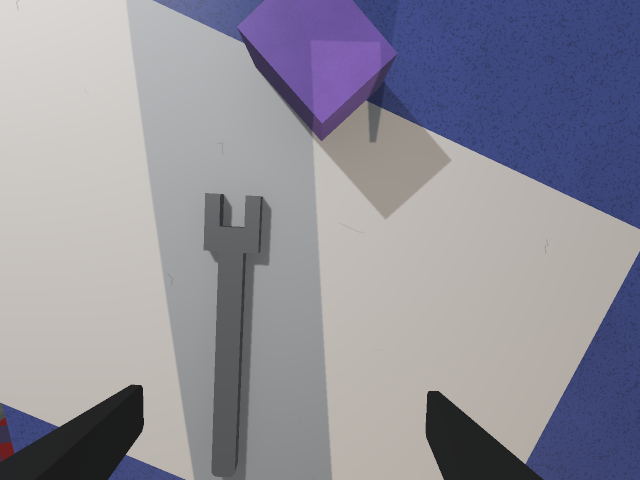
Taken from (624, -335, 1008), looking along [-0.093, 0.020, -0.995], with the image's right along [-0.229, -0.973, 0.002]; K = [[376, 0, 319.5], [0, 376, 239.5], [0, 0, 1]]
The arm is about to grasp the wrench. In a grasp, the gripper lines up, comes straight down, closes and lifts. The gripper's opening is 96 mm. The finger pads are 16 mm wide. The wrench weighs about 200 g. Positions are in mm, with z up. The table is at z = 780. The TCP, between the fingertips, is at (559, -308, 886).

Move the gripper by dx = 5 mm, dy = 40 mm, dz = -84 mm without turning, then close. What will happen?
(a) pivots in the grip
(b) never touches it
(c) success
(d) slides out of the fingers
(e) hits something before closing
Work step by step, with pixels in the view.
Open fingertips: (142, 333) and (312, 337)
Their height above the table: 23 mm
Way in: clear.
Between the pads: nothing. They close 14 mm short of it.
Answer: b
